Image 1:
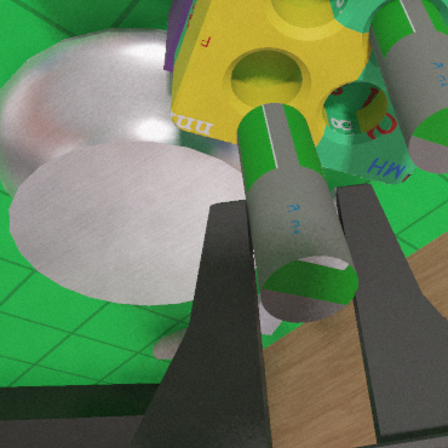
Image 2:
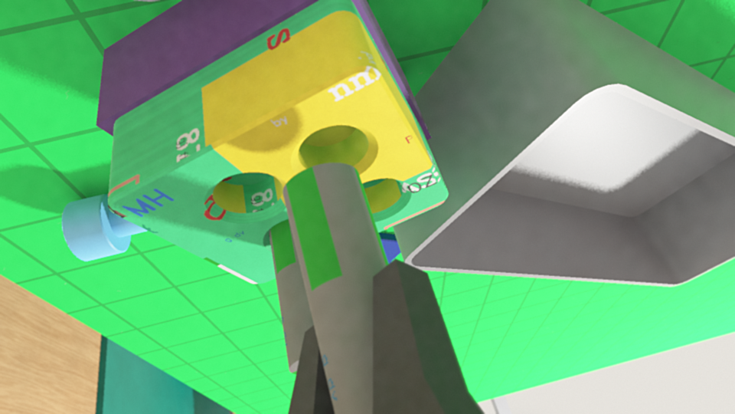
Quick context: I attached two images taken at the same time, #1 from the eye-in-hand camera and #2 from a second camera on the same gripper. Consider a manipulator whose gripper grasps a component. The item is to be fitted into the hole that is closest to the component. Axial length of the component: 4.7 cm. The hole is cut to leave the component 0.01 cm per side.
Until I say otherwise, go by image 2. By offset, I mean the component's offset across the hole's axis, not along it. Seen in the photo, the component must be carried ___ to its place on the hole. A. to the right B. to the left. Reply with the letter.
A
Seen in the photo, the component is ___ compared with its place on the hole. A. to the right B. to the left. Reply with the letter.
B
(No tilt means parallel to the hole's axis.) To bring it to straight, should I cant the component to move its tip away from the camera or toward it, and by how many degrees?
Tip away from the camera, 7°
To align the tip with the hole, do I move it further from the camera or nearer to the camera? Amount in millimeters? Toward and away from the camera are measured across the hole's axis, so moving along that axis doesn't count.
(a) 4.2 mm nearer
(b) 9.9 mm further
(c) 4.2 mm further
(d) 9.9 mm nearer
c
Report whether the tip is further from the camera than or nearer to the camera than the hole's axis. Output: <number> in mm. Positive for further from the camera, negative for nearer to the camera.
-4.2
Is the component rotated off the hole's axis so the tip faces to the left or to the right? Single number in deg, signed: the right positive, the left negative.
-2
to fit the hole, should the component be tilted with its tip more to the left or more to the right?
right
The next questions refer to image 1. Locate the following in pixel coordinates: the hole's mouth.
[267, 86]
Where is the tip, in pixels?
[273, 134]
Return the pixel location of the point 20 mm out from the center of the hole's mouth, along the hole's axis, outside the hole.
[274, 142]
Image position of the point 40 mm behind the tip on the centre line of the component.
[302, 259]
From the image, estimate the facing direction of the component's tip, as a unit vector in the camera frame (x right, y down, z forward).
[-0.20, -0.63, 0.75]
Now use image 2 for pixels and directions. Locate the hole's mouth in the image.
[335, 156]
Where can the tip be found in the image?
[321, 185]
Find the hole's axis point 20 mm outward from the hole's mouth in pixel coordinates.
[354, 228]
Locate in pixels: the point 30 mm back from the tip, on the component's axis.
[360, 321]
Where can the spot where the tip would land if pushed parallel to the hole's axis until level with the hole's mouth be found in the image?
[313, 149]
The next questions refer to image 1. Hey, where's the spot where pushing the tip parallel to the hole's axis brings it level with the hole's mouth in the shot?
[269, 106]
